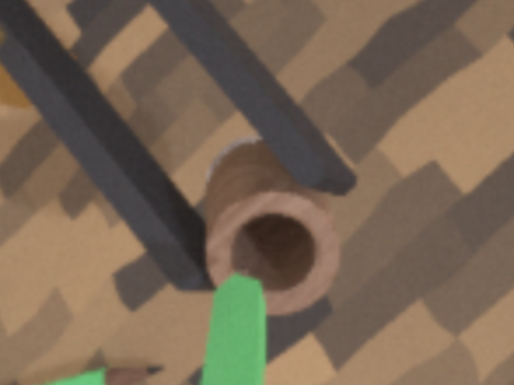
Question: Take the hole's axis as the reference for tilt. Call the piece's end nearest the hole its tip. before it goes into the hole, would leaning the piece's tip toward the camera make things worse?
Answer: no
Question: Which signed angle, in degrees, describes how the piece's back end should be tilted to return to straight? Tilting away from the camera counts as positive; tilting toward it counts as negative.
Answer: +7.2°
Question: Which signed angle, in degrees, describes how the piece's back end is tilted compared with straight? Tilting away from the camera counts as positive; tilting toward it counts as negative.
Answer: -7.2°
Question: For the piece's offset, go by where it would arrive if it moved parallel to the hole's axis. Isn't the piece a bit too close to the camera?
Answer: Yes
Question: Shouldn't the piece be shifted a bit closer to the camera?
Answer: No
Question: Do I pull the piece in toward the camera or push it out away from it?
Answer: Push it out away from the camera, 1.3 mm.
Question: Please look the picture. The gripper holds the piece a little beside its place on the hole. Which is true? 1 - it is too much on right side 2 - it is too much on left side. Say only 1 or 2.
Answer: 2
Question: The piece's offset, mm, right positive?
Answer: -5.3 mm
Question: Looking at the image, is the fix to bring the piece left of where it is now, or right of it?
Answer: The fix is to bring it right.
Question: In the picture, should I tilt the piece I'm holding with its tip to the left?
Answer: Yes
